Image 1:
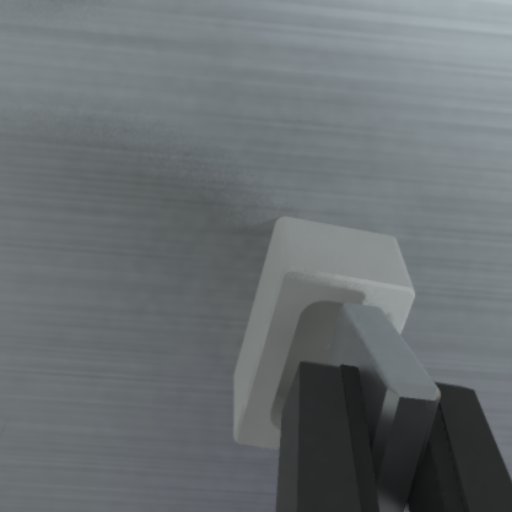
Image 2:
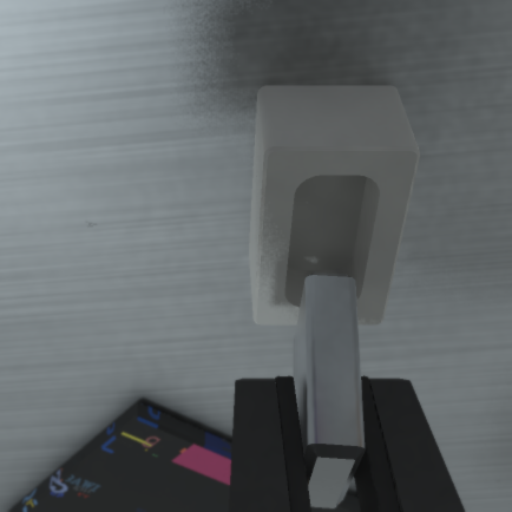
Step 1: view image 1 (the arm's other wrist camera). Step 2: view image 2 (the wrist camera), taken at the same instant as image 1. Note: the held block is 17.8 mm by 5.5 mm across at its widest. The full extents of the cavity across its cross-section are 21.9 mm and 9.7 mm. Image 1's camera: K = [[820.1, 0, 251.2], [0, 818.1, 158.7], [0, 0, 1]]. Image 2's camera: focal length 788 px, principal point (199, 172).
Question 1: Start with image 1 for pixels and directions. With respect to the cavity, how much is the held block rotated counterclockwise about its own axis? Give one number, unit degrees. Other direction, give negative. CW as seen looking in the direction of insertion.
0
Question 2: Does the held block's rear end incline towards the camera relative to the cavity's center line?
yes
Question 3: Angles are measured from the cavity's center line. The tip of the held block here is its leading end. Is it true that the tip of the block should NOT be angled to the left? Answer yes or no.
yes
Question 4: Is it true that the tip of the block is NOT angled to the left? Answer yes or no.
no
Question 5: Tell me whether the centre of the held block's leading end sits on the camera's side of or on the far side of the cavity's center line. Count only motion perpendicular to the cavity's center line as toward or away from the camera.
camera's side
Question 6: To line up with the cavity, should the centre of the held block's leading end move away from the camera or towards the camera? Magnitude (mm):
away, 4.3 mm
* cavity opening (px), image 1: (320, 371)
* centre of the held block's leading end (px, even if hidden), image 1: (344, 368)
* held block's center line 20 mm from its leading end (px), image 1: (396, 468)
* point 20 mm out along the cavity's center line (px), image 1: (339, 496)
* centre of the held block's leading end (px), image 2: (322, 307)
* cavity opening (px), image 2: (329, 246)
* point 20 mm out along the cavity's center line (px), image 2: (355, 386)
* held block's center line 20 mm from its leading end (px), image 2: (326, 480)
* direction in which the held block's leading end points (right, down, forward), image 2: [0.07, -0.78, 0.62]
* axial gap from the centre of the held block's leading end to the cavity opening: 5.1 mm
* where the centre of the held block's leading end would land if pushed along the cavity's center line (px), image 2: (316, 276)
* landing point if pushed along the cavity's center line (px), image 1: (339, 341)
